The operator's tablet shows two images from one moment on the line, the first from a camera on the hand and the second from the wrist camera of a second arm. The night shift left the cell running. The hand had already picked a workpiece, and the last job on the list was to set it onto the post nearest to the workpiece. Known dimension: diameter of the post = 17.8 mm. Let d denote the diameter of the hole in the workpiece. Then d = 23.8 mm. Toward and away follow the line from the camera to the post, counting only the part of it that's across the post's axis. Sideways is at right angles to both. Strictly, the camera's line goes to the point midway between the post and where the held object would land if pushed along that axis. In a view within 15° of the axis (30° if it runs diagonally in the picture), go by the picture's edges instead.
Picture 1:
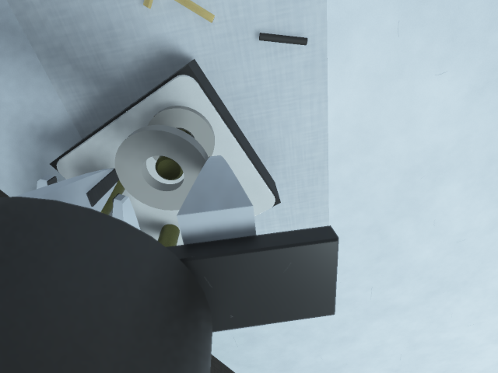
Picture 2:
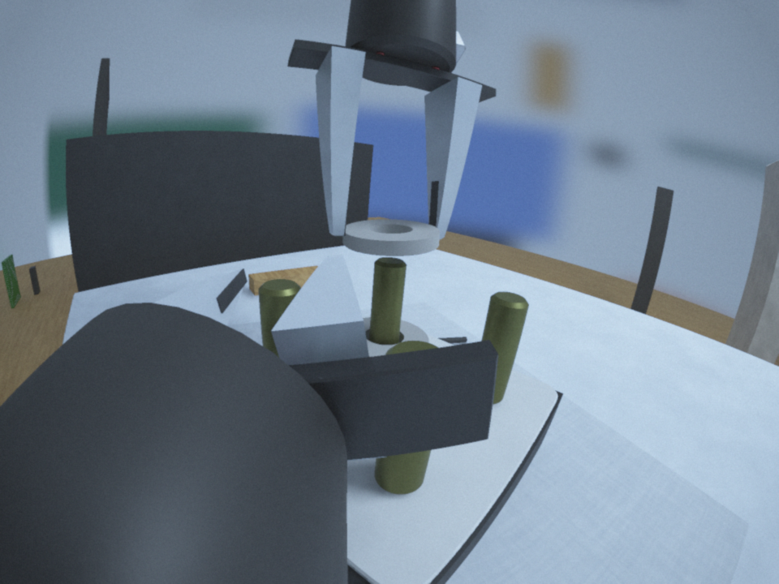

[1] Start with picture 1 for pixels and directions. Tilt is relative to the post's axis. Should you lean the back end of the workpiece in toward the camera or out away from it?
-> toward

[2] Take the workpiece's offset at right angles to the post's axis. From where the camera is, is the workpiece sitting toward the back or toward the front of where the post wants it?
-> front

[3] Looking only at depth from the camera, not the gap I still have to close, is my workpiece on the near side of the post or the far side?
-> It's on the near side.

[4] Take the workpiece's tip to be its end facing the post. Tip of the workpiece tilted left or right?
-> Right

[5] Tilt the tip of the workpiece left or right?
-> Left
